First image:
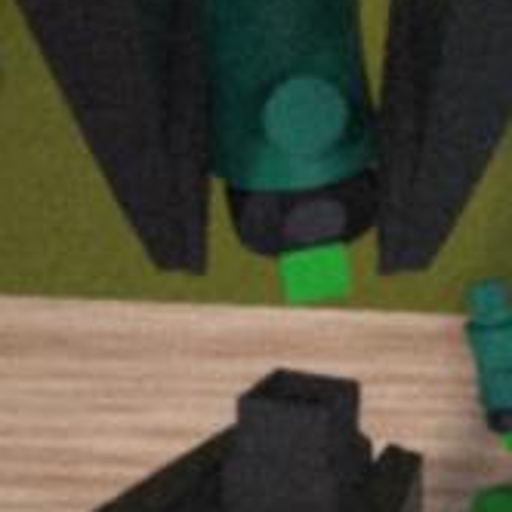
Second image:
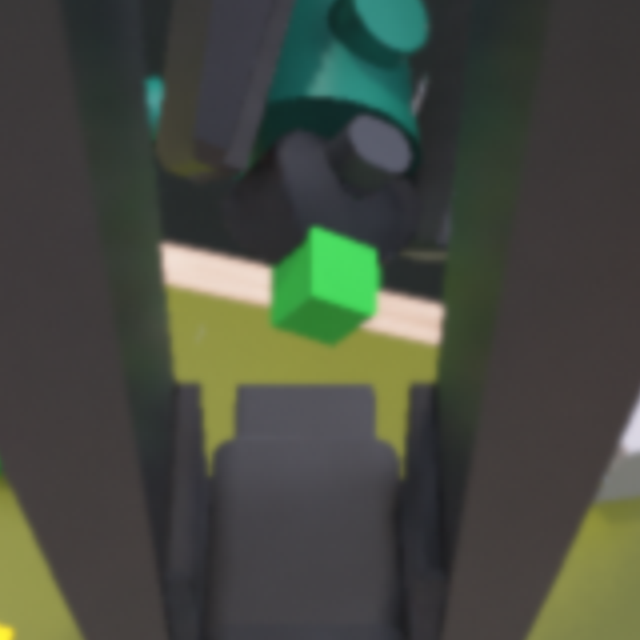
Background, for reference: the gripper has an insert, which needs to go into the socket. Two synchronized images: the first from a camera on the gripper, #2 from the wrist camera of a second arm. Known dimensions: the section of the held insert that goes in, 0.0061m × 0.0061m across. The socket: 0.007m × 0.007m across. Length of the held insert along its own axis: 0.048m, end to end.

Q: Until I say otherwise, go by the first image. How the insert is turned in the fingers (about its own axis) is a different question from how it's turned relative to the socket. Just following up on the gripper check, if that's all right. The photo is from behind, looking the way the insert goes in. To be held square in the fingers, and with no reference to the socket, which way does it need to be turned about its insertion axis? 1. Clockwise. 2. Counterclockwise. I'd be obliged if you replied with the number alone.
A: 1

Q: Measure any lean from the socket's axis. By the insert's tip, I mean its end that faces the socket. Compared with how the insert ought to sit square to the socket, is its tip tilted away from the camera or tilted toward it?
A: Away from the camera

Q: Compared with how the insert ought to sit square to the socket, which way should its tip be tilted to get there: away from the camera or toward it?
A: Toward it

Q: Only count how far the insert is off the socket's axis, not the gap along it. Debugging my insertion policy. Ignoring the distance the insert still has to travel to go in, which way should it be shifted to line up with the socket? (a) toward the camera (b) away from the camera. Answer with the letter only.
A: b

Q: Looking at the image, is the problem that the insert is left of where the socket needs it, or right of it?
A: It's right of it.

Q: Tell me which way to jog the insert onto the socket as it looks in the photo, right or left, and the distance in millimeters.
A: Left, 1.3 millimeters

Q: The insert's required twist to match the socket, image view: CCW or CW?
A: CW

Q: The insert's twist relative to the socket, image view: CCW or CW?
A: CCW

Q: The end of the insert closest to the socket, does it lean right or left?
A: It leans right.

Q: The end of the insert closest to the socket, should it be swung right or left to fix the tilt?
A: It should be swung left.

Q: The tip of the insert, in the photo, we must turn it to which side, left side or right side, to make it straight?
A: left
